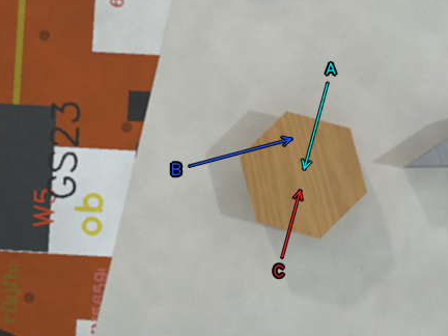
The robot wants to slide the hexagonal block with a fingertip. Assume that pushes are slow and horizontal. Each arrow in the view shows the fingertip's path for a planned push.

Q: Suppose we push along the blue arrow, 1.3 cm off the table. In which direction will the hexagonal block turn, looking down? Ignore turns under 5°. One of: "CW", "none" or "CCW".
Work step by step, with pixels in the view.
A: The push goes from (189, 166) to (291, 139).
In the view, it goes mostly right.
The center of mass is at (304, 176).
The push's line passes above the center of mass.
Pushing right, above the center of mass, turns it clockwise.
Answer: CW
